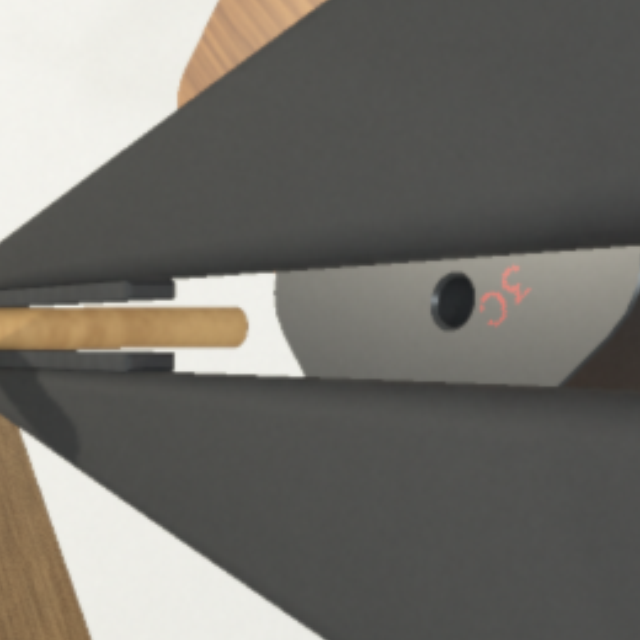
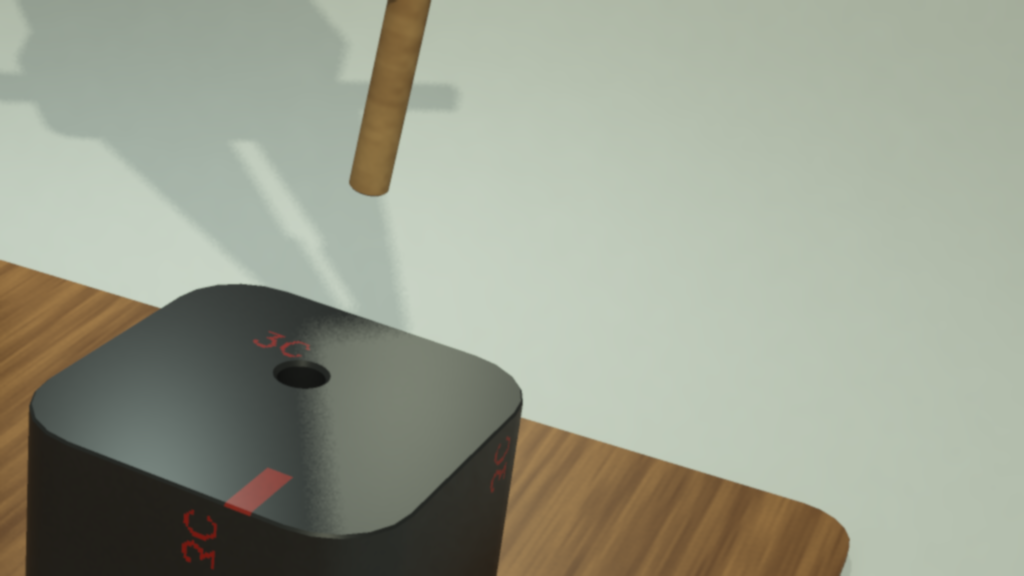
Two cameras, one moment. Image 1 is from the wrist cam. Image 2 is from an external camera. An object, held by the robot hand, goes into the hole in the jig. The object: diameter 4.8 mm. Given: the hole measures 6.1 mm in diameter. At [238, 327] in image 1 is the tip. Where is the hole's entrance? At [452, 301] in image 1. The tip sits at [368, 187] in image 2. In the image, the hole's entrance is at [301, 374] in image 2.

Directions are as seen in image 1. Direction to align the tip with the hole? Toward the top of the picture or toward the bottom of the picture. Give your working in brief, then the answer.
Tip at [238, 327], hole at [452, 301]
Gap along the axis ≈ 26.8 mm
Pushed straight in, it lands at [426, 341]
Its miss has a component of 42.4 px toward the bottom of the picture
Scale that way ≈ 8.34 px/mm
Offset = 42.4 / 8.34 = 5.1 mm
=> Up
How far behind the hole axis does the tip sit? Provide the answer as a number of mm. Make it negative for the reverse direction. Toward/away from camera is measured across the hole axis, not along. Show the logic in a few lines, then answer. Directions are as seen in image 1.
Image 1: tip at [238, 327], hole at [452, 301]
Image 2: tip at [368, 187], hole at [301, 374]
Let g be the gap along the axis, d the offset away from image 1's camera, and s the offset downward in image 1
s ≈ 5.1 mm
In image 1 it looks 22.0 mm out along the axis: 0.74 g + 0.67 d - 0.01 s = 22.0
In image 2 it looks 22.5 mm out along the axis: 0.87 g - 0.47 d + 0.12 s = 22.5
Solving: g = 26.9 mm, d = 3.2 mm
=> 3.2
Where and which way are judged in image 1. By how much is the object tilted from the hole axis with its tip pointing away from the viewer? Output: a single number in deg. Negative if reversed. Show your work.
Tip at [238, 327]
20 mm back along its center line: [78, 328]
If it were straight, that would be at [86, 315]
The difference has a component of 7.4 px away from the viewer
At about 4.28 px/mm, that's 7.4 / 4.28 = 1.7 mm
Its tail end leans asin(1.7 / 20) = 5° that way, so its tip points toward the viewer
=> -5
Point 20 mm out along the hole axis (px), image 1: [312, 289]
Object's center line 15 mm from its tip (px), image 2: [393, 72]
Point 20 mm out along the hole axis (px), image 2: [315, 228]
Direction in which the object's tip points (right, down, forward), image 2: [-0.23, 0.85, 0.48]
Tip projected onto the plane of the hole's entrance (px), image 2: [347, 385]
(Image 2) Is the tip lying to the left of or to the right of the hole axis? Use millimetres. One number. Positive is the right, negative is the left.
5.8
